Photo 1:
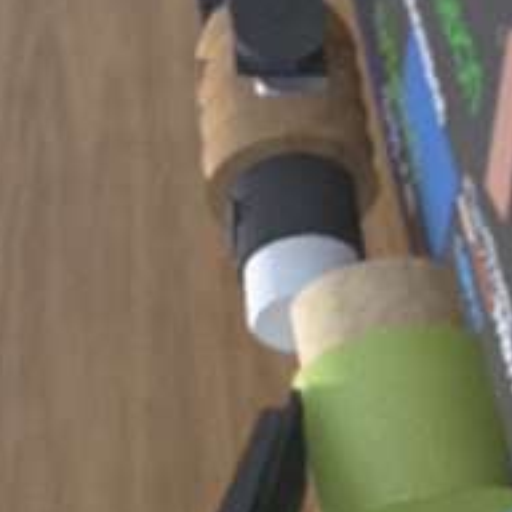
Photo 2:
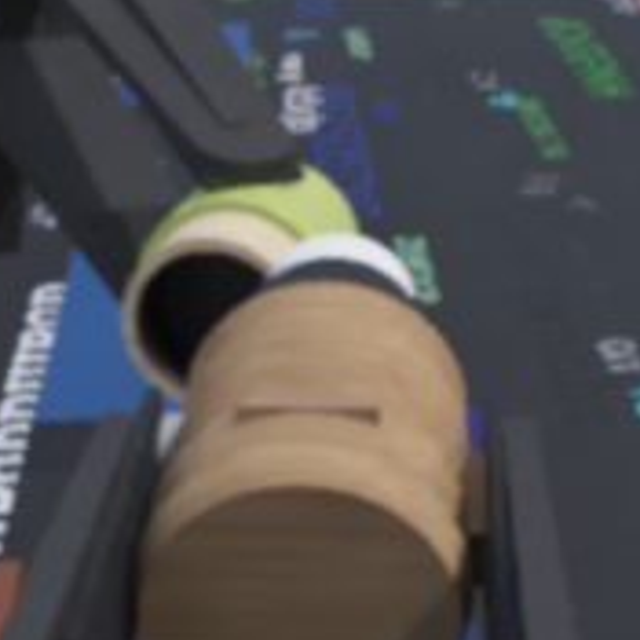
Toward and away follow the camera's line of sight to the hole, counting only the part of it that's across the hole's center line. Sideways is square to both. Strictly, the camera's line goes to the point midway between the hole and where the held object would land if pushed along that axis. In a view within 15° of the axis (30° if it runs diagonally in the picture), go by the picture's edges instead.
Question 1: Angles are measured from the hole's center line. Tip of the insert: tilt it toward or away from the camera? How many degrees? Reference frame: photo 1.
Away, 8°

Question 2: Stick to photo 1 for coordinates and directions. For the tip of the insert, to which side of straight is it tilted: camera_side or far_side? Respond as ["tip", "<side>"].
["tip", "camera_side"]

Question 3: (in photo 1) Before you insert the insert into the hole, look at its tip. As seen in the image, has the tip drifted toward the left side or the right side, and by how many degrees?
The left side, 4 degrees

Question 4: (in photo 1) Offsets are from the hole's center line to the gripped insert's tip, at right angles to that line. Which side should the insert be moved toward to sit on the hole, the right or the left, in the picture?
right

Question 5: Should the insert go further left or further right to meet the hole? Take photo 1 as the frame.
right

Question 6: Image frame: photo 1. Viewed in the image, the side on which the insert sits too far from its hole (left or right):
Left

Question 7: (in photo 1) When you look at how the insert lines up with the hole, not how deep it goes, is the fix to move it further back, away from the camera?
No

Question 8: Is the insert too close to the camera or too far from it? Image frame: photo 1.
Too far
